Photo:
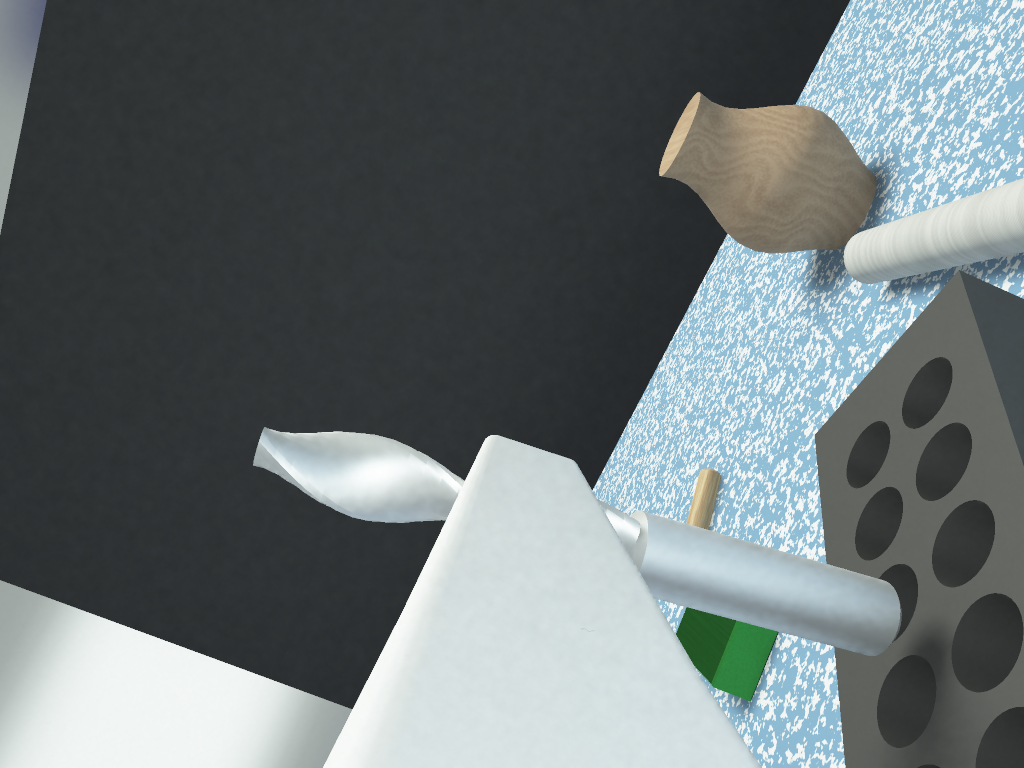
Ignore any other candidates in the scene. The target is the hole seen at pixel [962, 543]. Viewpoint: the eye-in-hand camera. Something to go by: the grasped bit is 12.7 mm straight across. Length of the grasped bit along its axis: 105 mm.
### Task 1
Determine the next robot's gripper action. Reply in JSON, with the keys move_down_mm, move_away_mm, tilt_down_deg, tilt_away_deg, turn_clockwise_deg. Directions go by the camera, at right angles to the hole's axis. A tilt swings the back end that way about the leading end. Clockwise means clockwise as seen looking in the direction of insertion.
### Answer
{"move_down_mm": -16.9, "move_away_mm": 0.4, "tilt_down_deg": -5, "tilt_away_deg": 5, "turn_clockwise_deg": 0}
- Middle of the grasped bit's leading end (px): [881, 619]
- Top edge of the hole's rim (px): [979, 500]
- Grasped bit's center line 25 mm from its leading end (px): [748, 582]
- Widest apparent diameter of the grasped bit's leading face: 61 px
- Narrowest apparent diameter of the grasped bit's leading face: 38 px
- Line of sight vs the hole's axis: 57°
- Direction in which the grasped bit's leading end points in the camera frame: [0.94, 0.29, 0.20]
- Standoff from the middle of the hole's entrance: 8.7 mm
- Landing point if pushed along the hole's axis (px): [927, 637]
